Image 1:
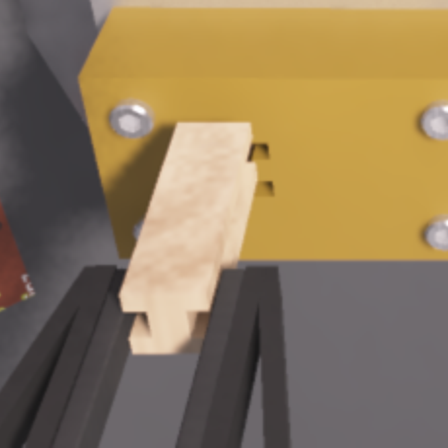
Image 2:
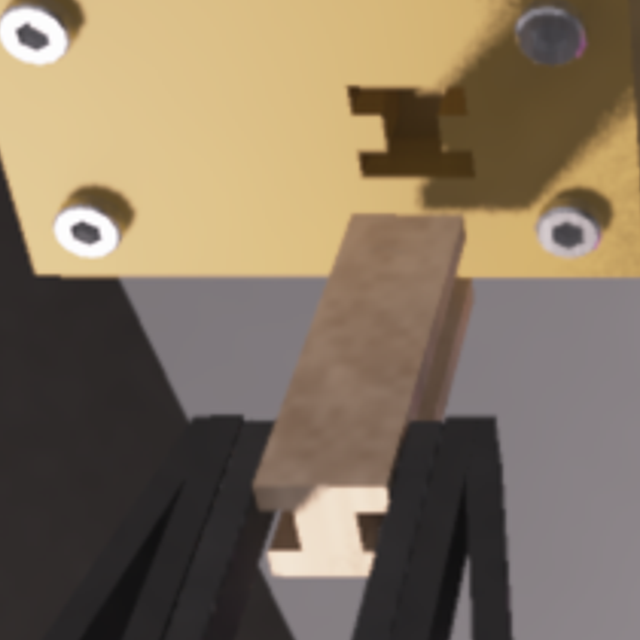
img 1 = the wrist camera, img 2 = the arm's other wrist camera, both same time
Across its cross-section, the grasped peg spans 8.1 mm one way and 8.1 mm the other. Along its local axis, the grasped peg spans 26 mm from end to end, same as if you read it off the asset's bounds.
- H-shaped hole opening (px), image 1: x=236, y=170
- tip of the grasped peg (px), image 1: x=218, y=150
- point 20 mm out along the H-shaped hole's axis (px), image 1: x=201, y=295
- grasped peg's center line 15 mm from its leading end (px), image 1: x=191, y=245
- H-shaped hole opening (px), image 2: x=412, y=133
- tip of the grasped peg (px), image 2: x=414, y=256
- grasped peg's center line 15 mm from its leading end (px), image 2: x=367, y=406
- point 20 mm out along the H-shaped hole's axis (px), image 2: x=351, y=321
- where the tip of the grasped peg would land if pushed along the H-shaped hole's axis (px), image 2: x=427, y=212
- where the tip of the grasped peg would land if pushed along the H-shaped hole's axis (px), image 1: x=226, y=122
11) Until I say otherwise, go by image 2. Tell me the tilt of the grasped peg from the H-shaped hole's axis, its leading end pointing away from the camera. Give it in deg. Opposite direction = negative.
0
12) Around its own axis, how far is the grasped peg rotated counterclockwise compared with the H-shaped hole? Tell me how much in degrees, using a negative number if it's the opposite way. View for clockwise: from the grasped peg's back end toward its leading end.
0
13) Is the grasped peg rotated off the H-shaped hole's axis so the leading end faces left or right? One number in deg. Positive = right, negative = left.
1
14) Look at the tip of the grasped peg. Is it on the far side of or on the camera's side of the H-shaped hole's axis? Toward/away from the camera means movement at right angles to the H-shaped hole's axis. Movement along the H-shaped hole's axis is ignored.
far side
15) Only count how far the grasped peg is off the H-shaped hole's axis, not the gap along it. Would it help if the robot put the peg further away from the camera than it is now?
No
